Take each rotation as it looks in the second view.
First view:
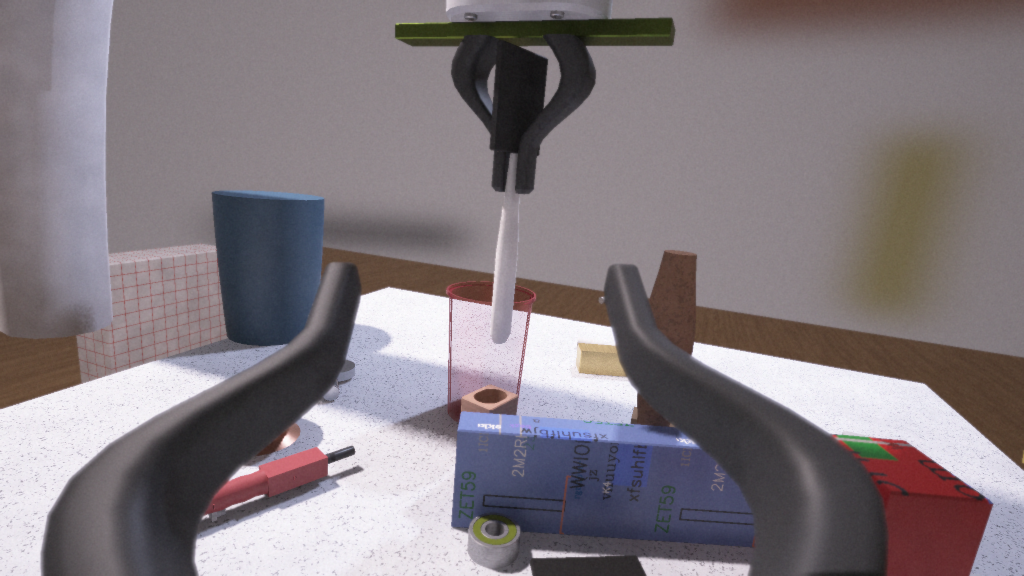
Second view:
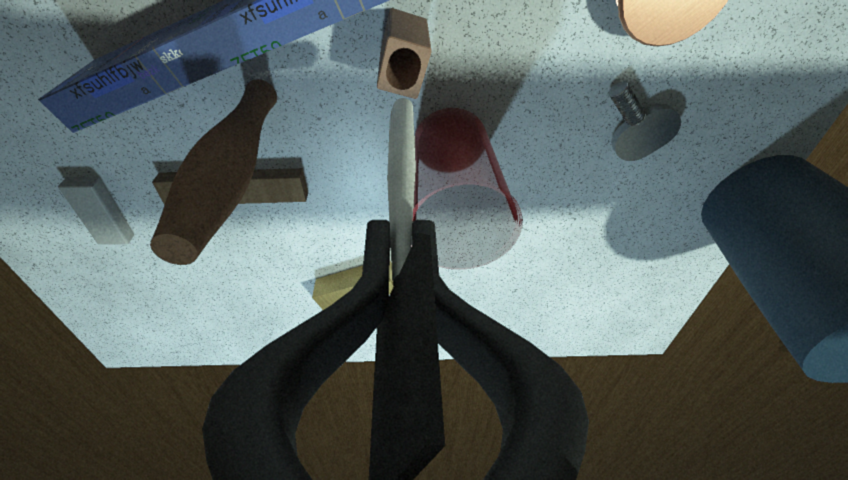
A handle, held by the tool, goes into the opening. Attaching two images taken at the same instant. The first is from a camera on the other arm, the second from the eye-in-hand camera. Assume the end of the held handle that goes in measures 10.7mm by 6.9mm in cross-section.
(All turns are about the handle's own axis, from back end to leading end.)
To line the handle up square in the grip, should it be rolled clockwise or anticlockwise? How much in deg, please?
Anticlockwise, 17°

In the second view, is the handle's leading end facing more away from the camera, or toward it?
Away
